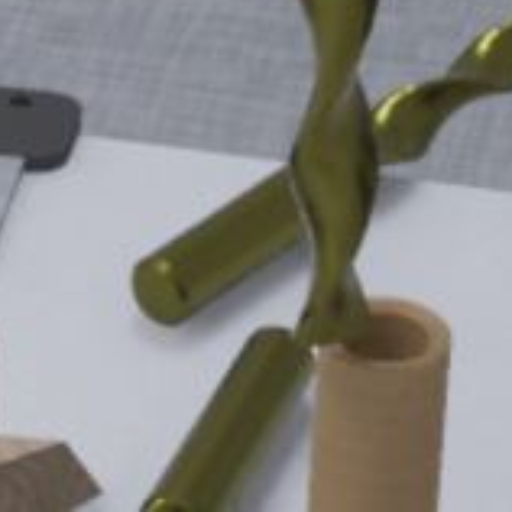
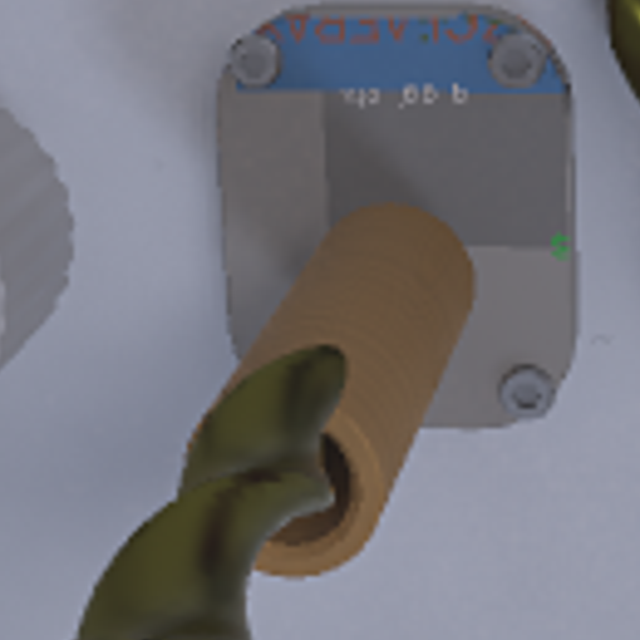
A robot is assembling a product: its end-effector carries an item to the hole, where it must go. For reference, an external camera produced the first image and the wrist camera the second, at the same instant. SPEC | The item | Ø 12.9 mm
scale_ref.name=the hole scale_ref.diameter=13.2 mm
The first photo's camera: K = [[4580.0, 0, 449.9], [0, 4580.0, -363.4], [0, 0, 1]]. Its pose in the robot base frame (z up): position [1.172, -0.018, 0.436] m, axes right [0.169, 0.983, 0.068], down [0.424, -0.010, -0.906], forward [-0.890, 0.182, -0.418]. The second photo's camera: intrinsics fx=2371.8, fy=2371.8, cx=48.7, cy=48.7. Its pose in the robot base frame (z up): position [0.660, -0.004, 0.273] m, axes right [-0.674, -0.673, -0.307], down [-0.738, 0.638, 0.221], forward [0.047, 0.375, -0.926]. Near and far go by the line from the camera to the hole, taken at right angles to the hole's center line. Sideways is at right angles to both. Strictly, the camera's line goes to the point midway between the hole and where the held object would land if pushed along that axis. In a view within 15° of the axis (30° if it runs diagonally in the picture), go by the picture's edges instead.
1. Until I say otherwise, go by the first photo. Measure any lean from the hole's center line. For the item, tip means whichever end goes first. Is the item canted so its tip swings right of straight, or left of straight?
Right
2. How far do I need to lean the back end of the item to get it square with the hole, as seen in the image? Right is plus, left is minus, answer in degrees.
2°
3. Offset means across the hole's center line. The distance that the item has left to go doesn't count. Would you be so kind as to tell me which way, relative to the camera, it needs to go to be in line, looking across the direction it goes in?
Away from the camera
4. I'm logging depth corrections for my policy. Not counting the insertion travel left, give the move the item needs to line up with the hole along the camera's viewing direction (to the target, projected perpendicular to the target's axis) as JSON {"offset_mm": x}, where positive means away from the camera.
{"offset_mm": 6.9}
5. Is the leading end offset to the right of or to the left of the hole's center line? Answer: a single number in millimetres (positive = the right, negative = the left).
-7.8
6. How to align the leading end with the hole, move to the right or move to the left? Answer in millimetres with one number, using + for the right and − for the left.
7.8
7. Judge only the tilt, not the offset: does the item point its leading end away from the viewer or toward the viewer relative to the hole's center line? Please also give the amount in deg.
away, 1 deg
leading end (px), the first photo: [330, 332]
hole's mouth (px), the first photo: [385, 331]
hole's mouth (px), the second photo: [281, 484]
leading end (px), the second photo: [302, 402]
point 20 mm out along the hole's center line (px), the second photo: [231, 575]
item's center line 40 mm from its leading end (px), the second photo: [206, 571]
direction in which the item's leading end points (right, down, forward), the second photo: [0.28, -0.18, 0.94]
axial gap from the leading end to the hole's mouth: 3.8 mm
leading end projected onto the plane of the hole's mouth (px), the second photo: [311, 387]
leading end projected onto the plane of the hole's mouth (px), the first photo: [329, 354]
